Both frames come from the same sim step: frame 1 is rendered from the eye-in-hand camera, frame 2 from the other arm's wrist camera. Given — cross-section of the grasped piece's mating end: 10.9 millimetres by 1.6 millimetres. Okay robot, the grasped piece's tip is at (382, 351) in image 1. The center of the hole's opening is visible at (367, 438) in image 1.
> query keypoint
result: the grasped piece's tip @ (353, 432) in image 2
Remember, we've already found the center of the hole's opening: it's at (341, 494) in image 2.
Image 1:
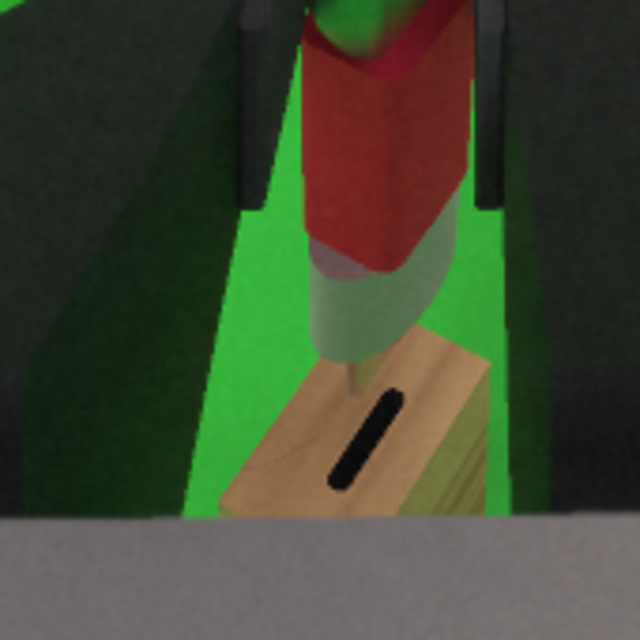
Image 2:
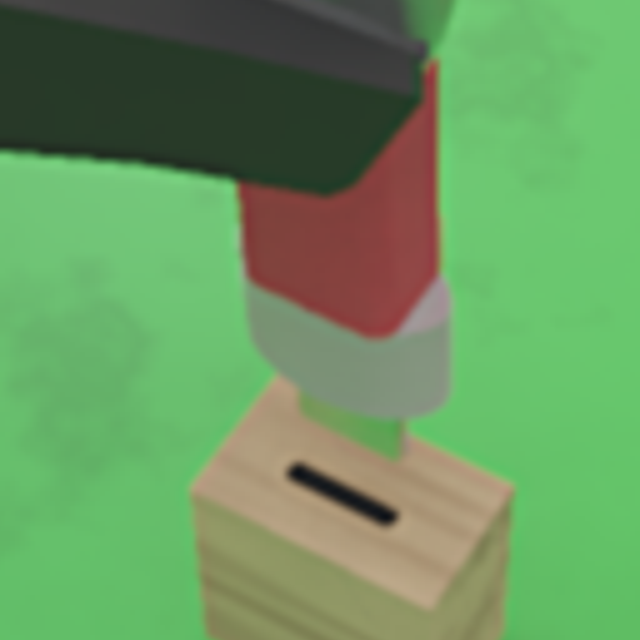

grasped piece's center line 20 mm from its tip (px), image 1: (385, 224)
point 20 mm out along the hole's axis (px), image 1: (364, 314)
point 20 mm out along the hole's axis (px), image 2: (339, 368)
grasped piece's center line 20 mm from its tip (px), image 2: (345, 300)
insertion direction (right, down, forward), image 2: [-0.03, 0.64, 0.77]
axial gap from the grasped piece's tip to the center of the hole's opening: 12.4 mm
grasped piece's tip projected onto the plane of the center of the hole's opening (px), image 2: (354, 509)
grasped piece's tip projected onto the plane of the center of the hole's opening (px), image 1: (383, 427)
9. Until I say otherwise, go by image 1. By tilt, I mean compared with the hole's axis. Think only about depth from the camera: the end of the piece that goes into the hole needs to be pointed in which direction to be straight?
Toward the camera
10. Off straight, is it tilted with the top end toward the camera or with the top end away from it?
Top toward
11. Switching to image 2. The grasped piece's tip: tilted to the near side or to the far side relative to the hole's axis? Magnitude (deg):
1° to the far side
